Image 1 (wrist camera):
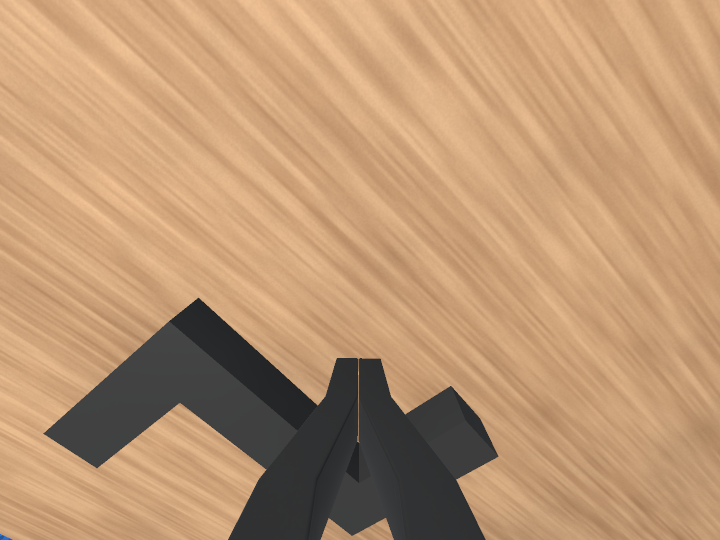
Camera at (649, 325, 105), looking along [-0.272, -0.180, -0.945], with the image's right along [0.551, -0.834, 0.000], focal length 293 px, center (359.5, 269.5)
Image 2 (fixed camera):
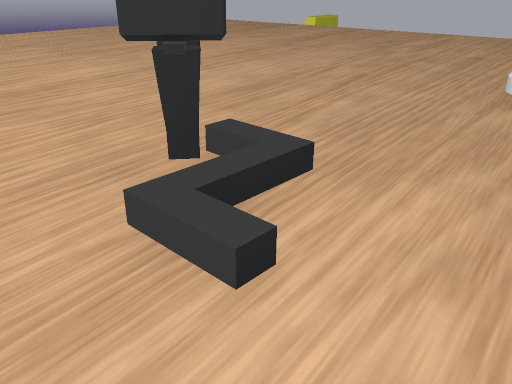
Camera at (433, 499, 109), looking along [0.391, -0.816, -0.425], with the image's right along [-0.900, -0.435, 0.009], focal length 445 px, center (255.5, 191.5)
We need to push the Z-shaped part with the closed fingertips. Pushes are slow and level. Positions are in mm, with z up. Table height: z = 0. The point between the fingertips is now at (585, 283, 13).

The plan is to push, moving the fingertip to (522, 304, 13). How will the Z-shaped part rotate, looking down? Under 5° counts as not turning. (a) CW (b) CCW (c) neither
c

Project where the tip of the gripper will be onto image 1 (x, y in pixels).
(236, 458)

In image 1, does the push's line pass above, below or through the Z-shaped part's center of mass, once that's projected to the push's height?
Through it
